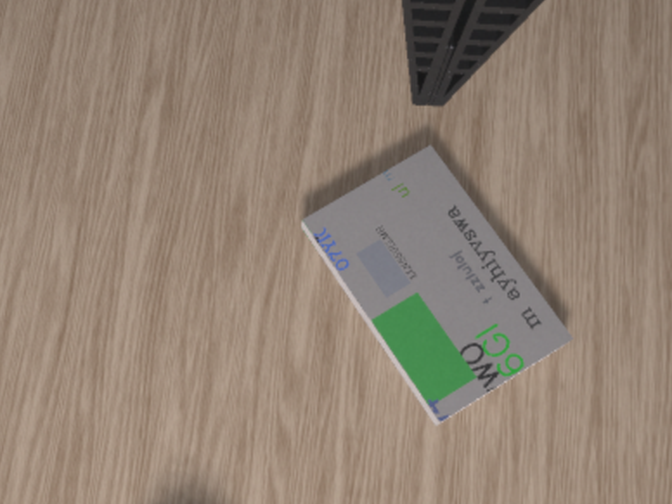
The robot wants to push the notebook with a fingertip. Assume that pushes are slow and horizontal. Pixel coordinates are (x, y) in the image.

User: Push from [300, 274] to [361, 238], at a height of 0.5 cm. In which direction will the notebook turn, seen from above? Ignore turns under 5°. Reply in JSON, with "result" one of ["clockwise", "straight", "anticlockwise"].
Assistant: {"result": "clockwise"}
